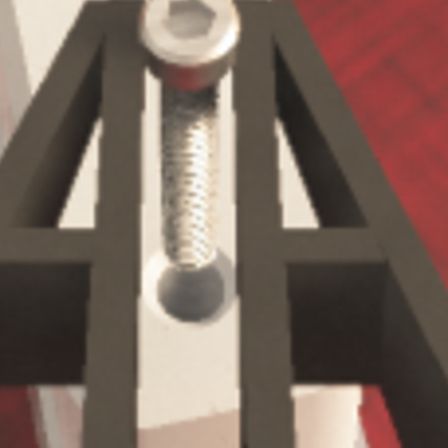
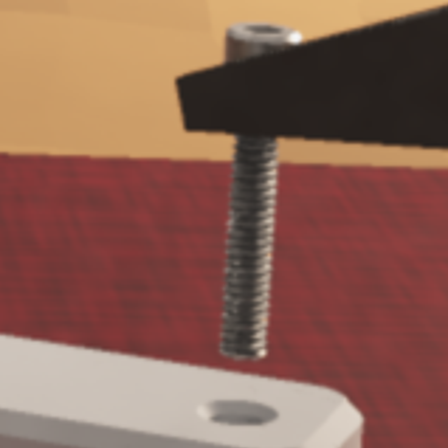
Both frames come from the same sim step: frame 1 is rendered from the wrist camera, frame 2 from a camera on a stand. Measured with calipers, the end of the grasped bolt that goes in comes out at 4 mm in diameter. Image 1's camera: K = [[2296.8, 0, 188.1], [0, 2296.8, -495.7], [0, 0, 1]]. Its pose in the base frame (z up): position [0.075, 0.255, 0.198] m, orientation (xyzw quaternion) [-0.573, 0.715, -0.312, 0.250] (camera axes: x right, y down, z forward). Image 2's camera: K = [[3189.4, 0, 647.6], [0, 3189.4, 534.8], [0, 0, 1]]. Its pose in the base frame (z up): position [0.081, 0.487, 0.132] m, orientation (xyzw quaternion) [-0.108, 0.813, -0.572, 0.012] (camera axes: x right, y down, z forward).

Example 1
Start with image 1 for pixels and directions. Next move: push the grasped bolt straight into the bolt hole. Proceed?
Yes. It's lined up and straight, so guide it straight in.

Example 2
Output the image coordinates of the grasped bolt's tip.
(189, 246)

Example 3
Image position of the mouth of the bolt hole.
(190, 283)

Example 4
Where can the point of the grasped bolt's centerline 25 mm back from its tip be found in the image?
(188, 45)

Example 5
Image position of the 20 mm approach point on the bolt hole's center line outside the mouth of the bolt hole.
(190, 132)

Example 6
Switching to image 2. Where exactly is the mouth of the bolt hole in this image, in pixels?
(238, 412)

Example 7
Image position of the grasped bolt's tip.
(242, 353)

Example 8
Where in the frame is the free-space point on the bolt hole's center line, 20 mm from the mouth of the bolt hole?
(252, 186)

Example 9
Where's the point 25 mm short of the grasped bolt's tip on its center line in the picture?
(260, 65)

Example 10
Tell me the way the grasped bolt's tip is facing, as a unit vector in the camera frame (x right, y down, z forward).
[-0.11, 0.93, 0.35]

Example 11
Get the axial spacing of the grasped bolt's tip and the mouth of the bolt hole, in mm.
5 mm

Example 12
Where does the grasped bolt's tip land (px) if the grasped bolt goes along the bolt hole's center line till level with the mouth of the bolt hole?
(238, 413)

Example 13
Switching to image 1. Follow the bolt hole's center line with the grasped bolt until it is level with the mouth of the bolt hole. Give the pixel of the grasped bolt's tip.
(189, 284)
